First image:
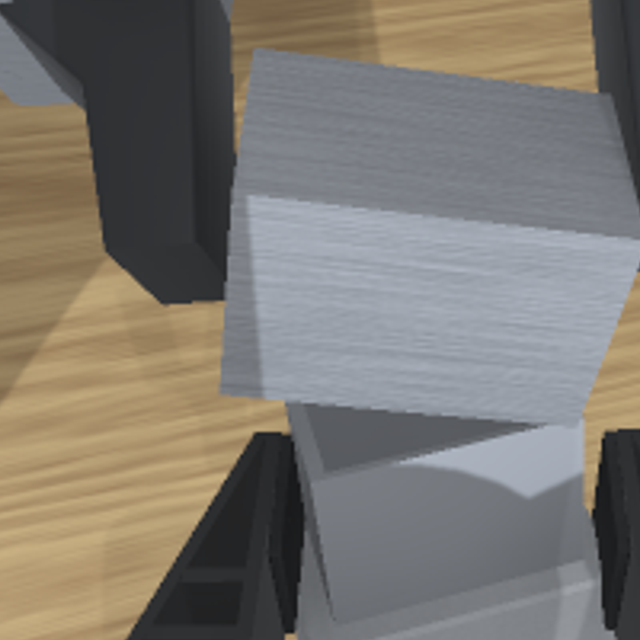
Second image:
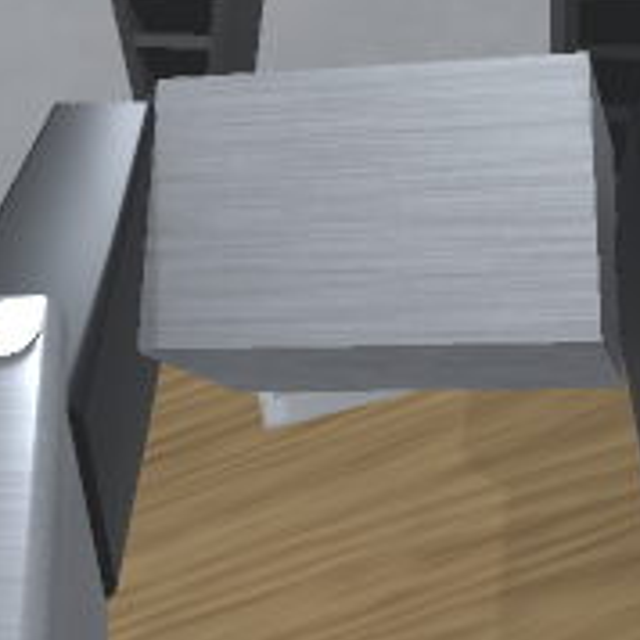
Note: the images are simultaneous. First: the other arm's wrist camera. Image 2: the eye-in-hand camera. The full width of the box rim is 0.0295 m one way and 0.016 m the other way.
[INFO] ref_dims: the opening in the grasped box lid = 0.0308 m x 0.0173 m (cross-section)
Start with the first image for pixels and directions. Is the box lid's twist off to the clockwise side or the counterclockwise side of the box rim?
clockwise

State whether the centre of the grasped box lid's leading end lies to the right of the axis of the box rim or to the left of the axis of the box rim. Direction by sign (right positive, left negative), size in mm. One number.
-2.3

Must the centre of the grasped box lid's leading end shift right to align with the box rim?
Yes

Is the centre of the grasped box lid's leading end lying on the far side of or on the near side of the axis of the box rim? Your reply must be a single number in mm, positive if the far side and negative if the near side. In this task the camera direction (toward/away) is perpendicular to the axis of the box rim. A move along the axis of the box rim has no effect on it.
-0.4

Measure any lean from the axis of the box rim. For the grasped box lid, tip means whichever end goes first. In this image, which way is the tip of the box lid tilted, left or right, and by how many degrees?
Left, 13 degrees

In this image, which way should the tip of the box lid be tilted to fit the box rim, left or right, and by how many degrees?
Right, 13 degrees

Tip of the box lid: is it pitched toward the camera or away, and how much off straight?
Away, 10°

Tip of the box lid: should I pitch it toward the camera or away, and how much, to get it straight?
Toward, 10°

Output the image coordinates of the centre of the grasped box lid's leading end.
x=401, y=334

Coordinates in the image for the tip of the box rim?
x=429, y=402

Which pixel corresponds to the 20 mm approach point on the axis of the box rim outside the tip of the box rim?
x=415, y=245

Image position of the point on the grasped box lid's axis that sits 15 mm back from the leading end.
x=424, y=224

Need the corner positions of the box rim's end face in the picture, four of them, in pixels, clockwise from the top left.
x=282, y=389, x=532, y=332, x=584, y=416, x=310, y=483

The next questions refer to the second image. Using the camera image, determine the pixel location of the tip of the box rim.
x=401, y=278

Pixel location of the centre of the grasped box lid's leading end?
x=427, y=269

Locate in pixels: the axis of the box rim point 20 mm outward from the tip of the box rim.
x=404, y=269

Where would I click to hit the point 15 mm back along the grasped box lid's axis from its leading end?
x=391, y=231

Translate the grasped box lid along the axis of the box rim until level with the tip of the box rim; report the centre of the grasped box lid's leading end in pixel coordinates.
x=424, y=273

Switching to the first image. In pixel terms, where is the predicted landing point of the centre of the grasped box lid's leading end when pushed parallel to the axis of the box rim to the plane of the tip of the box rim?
x=408, y=407

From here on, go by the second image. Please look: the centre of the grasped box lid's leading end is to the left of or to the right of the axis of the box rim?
Right

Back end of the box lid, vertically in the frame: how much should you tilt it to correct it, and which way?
10°, down

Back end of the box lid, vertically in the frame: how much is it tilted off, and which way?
10°, up
